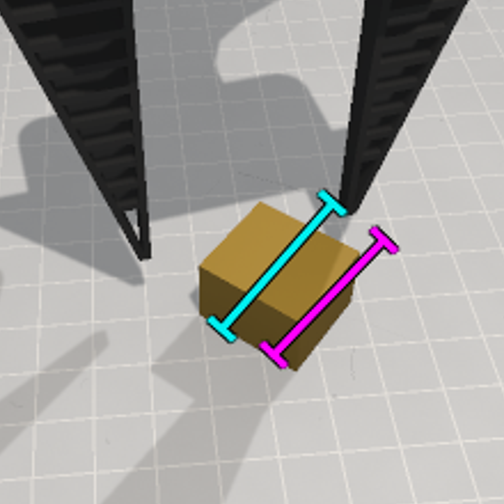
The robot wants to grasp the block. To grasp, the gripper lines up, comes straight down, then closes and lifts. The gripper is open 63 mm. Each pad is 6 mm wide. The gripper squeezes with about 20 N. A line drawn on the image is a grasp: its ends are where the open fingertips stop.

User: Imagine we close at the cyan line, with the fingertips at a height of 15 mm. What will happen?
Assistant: It's held firmly, and lifts cleanly.
